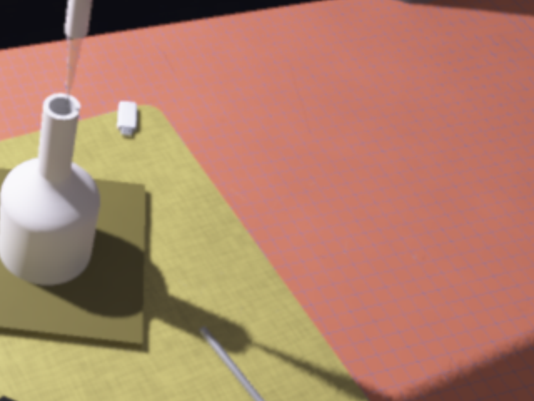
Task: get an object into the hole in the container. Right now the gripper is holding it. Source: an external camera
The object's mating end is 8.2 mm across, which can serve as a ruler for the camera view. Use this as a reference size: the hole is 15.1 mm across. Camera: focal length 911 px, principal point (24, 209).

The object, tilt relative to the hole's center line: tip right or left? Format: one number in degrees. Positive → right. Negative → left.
0
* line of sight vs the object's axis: 47 degrees
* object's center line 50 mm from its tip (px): (76, 32)
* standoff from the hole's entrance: 0.2 mm
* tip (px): (67, 105)
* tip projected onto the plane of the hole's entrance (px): (66, 105)
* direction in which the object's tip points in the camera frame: [-0.06, 0.64, 0.76]
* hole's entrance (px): (61, 106)
